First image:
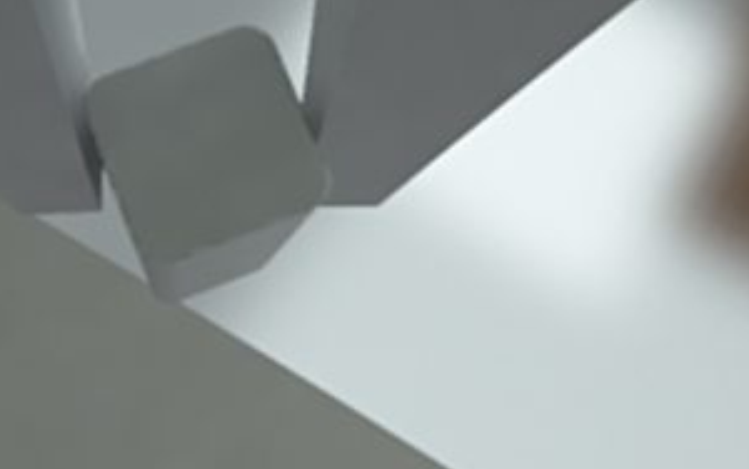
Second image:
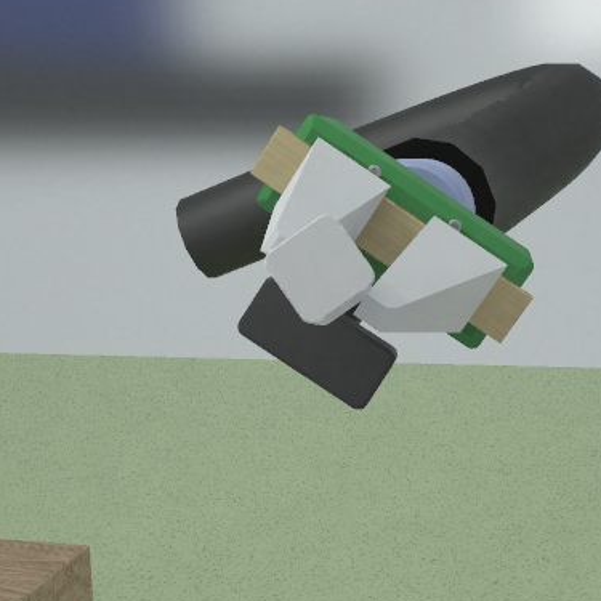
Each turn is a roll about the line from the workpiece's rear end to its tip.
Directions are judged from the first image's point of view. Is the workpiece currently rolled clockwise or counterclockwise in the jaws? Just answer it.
counterclockwise

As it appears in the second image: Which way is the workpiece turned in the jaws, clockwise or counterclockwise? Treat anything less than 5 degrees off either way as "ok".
clockwise

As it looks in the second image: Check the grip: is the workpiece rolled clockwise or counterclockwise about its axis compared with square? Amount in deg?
clockwise, 21 degrees
